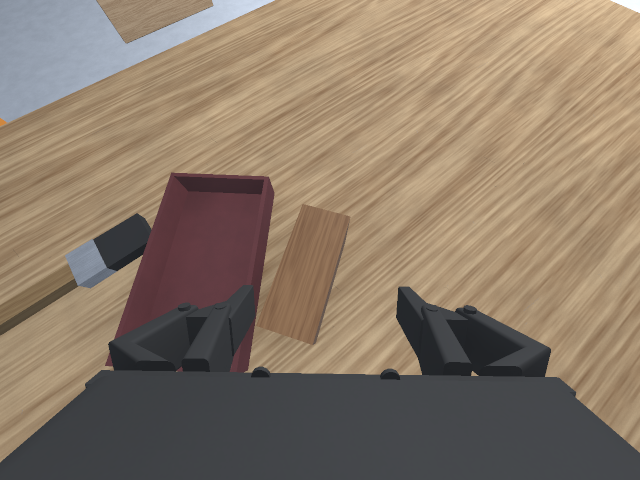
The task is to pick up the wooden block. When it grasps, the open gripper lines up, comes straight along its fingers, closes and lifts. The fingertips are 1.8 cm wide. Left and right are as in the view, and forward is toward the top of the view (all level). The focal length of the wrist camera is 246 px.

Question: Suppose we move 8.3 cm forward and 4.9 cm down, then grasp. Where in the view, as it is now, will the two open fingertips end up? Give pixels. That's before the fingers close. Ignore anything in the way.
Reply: (279, 208) and (369, 208)

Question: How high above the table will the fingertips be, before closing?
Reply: 4.6 cm

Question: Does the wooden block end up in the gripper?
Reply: Yes

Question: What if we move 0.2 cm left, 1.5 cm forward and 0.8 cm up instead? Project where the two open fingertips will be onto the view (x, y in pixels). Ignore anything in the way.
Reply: (250, 270) and (394, 271)

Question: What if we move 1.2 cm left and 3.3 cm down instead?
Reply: (249, 308) and (364, 309)

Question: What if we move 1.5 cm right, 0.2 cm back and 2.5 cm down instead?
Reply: (289, 310) and (411, 311)

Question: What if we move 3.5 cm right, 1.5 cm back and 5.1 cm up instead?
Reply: (319, 326) and (563, 328)

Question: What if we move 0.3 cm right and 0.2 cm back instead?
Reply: (259, 304) and (403, 306)

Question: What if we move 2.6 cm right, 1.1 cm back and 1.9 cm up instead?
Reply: (300, 320) and (473, 322)

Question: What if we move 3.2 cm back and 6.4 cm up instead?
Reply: (168, 401) and (489, 407)
